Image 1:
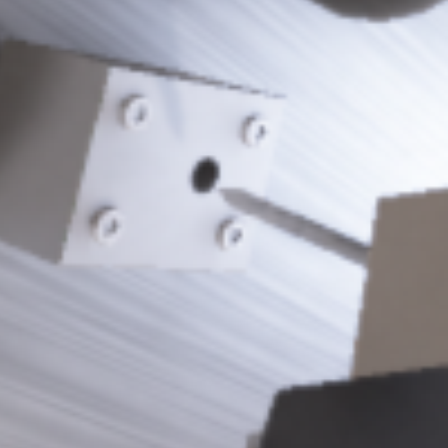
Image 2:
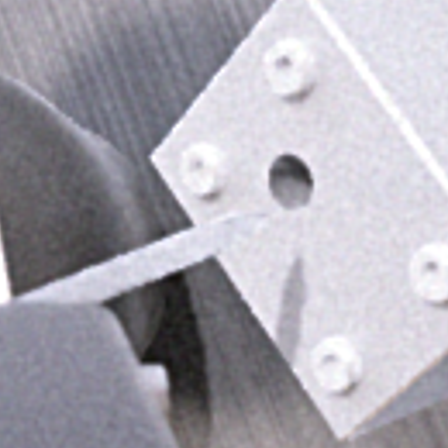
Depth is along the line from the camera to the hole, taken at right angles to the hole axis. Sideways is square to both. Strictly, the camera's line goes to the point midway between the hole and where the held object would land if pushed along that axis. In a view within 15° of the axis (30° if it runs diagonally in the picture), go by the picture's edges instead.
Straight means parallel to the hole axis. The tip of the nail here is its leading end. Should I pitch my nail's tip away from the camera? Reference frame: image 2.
No.
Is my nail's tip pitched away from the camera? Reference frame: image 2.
Yes.
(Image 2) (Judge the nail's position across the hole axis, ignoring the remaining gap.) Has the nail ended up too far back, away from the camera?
No
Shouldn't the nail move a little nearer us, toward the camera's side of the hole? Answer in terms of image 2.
No
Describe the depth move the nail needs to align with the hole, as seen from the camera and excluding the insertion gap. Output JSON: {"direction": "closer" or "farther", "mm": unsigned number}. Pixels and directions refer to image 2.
{"direction": "farther", "mm": 2.0}
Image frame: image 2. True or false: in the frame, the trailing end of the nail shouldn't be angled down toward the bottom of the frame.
True
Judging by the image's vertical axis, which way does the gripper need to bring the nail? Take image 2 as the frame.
Up
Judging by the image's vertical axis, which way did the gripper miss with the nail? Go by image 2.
Down
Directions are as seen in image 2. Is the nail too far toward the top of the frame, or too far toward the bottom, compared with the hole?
Too far toward the bottom
